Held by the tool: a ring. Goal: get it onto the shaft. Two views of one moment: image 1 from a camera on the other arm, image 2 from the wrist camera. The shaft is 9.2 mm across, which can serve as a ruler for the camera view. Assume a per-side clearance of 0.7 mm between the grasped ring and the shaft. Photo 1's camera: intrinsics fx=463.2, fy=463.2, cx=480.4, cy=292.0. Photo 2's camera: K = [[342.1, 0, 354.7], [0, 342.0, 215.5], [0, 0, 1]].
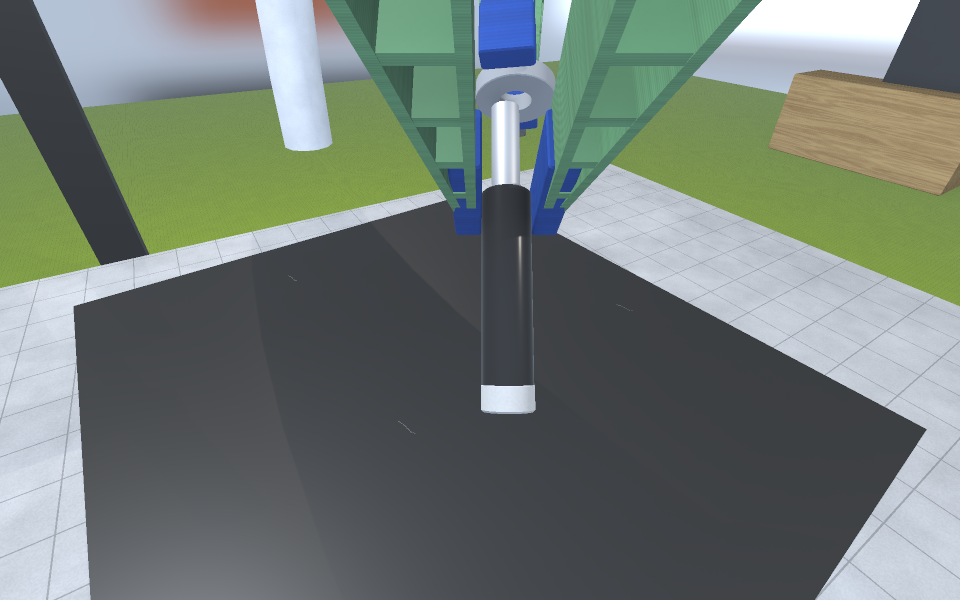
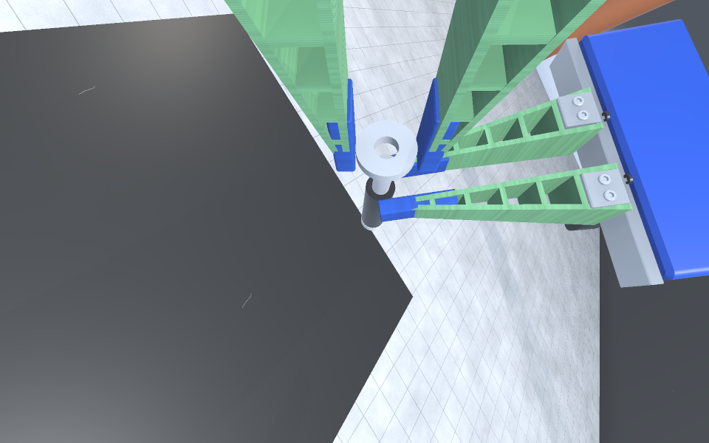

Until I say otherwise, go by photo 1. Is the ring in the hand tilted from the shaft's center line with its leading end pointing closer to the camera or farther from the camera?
Closer

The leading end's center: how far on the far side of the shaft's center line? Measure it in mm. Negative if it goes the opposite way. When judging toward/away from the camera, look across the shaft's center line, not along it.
0

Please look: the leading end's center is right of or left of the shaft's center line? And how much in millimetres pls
3 mm right

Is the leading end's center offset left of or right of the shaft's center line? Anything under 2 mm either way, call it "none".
Right

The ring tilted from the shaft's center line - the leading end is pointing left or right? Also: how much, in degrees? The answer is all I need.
0.4° left
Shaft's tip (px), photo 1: (505, 108)
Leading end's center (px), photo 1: (515, 101)
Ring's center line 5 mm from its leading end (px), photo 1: (515, 87)
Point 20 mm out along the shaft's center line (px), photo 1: (504, 54)
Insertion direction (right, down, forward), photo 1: [0.00, 0.99, -0.16]
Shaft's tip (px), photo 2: (386, 163)
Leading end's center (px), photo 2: (385, 153)
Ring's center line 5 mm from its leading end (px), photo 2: (386, 148)
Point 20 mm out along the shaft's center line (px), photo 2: (391, 142)
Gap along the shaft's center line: 3 mm
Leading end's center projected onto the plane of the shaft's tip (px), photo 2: (385, 156)
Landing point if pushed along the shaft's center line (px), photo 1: (515, 108)

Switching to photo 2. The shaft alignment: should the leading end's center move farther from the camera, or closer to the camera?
Closer

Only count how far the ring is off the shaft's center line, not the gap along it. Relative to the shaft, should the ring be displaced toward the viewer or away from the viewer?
Toward the viewer
